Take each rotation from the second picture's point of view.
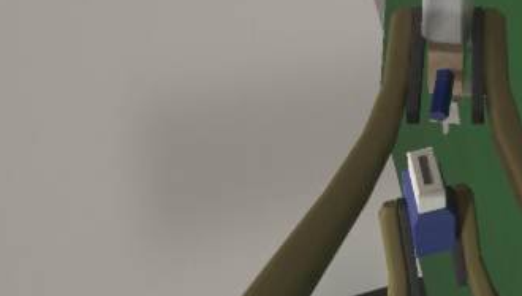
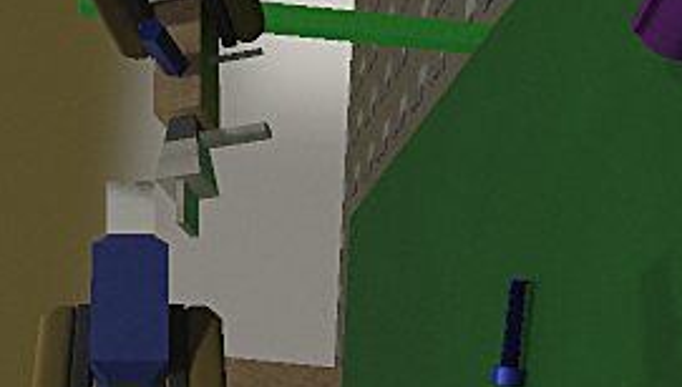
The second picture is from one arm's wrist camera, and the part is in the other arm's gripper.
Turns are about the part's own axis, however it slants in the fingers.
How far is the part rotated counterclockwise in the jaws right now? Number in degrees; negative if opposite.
5
